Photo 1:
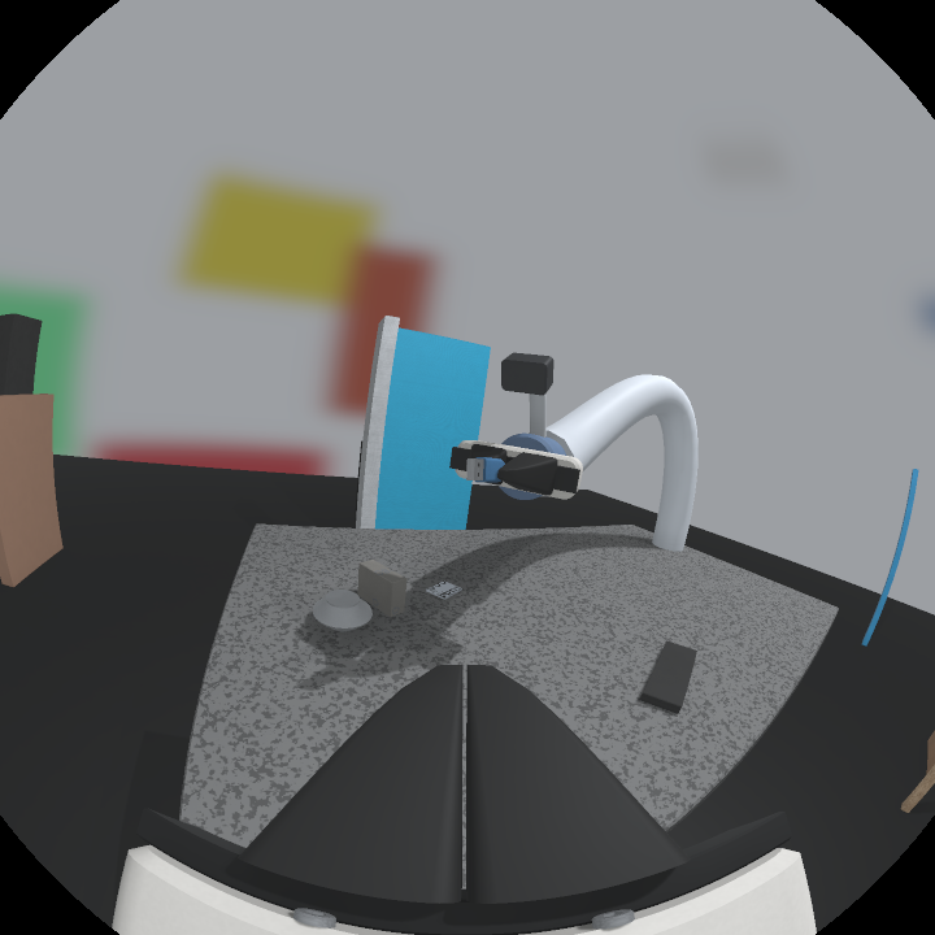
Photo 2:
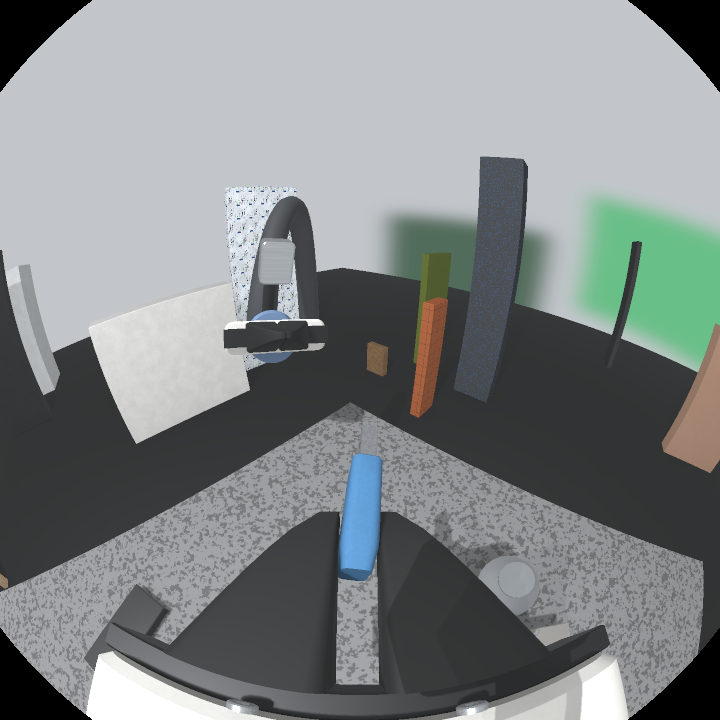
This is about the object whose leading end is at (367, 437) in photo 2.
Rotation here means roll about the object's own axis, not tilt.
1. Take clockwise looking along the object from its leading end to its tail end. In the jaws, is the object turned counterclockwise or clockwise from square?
counterclockwise
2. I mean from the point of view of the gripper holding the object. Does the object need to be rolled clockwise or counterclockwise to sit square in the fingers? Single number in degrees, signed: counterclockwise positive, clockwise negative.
8.7
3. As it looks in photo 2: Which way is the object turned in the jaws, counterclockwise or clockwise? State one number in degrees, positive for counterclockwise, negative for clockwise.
-8.7
